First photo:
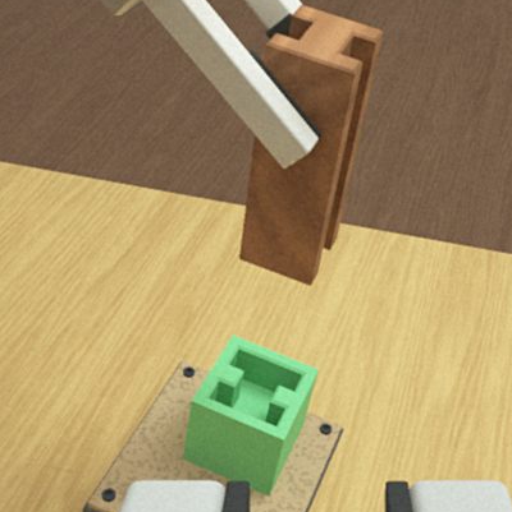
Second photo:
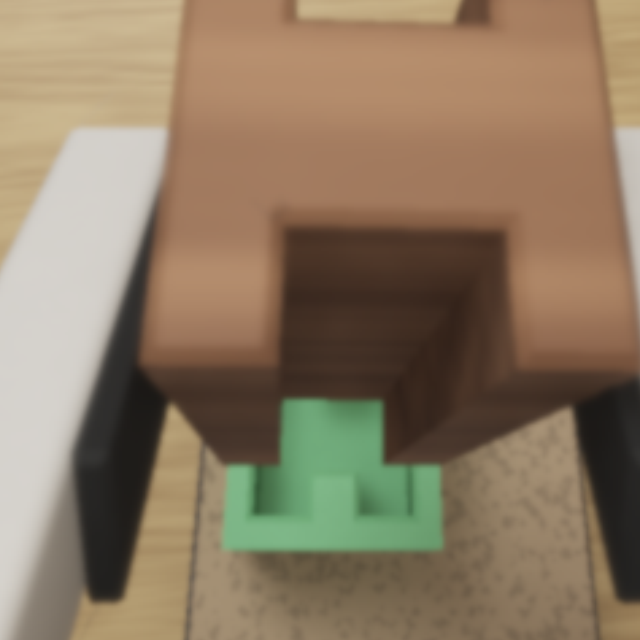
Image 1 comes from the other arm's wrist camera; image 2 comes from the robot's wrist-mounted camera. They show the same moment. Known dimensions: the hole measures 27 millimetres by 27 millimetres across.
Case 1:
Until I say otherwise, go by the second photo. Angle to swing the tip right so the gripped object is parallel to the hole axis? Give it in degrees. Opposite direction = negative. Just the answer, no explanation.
2
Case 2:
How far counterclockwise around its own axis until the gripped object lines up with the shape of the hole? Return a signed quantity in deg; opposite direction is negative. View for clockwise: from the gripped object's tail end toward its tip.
0
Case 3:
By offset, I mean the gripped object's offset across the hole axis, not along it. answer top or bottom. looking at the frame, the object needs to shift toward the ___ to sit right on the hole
bottom
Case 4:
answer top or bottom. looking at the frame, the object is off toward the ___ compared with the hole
top
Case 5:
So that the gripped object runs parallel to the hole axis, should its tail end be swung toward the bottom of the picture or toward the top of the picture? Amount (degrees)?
Up, 1 degree
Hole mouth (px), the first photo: (257, 384)
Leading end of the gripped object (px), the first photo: (288, 250)
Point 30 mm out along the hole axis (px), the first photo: (268, 330)
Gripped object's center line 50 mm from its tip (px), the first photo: (310, 125)
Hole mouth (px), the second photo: (334, 422)
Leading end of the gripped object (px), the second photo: (333, 346)
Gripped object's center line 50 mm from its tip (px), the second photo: (360, 245)
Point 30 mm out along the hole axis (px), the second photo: (335, 398)
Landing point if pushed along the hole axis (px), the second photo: (333, 416)
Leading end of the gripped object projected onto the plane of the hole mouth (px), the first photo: (259, 384)
